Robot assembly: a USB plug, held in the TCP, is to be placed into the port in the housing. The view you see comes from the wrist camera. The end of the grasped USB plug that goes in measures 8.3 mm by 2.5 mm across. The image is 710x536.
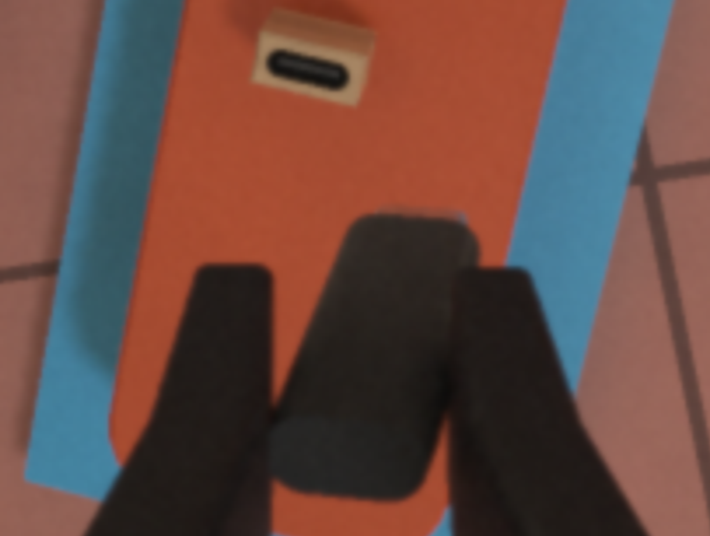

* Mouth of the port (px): [307, 70]
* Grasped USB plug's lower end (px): [421, 219]
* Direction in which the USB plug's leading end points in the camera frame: [0.18, -0.20, 0.96]
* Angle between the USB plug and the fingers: 16°
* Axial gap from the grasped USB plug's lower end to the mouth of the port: 36.6 mm
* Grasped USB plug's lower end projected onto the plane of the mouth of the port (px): [458, 87]
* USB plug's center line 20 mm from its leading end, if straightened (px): [394, 314]
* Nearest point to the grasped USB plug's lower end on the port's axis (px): [243, 197]
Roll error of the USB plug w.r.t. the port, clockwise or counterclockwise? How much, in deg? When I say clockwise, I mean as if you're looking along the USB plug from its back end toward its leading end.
10° counterclockwise
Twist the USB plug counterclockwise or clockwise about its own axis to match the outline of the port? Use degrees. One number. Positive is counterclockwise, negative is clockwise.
-10
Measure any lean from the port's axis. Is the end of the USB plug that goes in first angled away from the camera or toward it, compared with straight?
away
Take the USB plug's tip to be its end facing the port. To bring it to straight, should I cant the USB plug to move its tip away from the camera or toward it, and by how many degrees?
Tip toward the camera, 2°
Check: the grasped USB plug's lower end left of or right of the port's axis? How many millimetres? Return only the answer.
15.4 mm right
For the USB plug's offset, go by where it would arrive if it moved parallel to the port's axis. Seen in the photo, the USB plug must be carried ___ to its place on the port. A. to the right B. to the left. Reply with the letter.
B
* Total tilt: 3°
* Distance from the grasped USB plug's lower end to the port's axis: 16.0 mm
